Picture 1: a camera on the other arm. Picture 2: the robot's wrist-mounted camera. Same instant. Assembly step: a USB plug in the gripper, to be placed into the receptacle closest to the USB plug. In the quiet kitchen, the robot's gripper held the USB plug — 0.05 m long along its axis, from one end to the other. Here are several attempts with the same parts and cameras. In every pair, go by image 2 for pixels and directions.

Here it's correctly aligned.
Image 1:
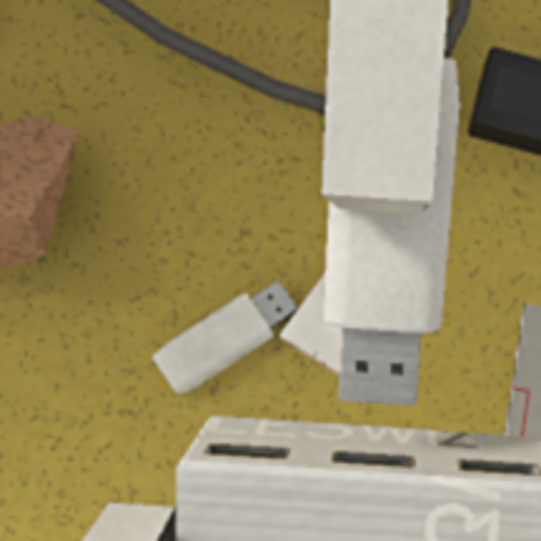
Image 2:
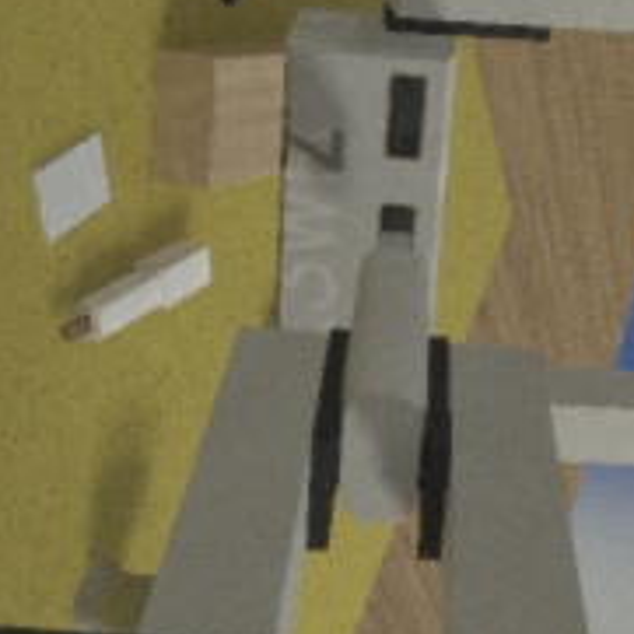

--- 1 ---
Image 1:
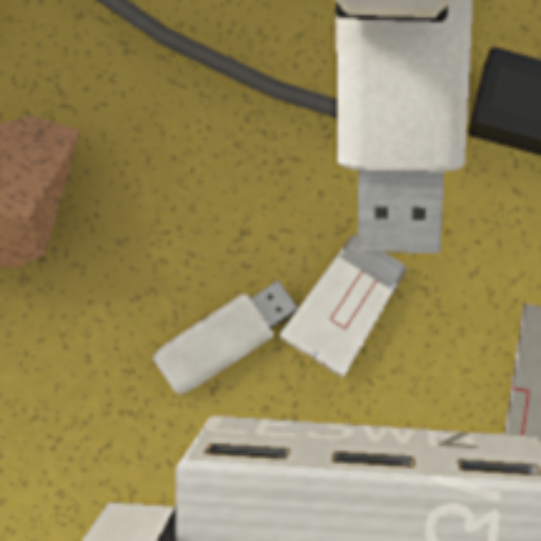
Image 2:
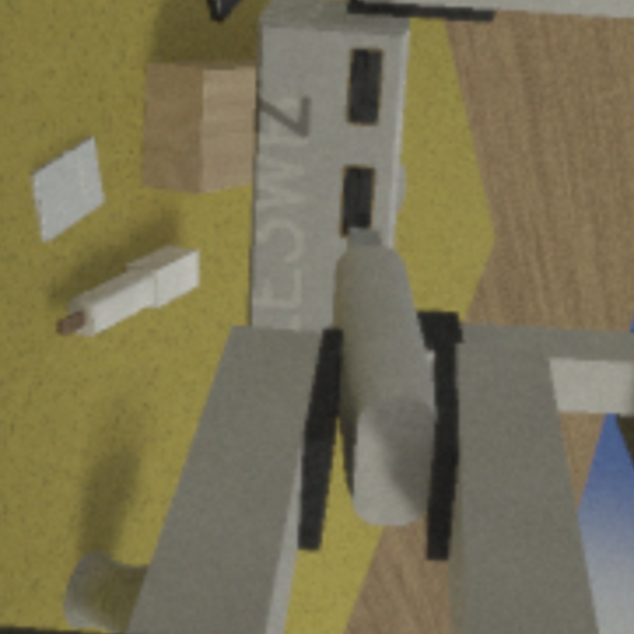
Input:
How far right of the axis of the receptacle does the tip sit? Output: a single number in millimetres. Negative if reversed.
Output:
2.1
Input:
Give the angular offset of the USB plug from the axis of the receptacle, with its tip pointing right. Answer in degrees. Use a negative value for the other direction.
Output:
-7
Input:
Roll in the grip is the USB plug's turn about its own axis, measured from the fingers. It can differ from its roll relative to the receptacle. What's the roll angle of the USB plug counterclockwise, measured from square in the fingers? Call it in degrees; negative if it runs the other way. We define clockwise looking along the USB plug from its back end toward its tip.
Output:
0
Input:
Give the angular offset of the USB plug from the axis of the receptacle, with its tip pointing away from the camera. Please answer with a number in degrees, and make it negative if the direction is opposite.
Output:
-2
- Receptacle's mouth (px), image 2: (357, 202)
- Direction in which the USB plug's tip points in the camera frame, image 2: [-0.08, -0.35, 0.93]
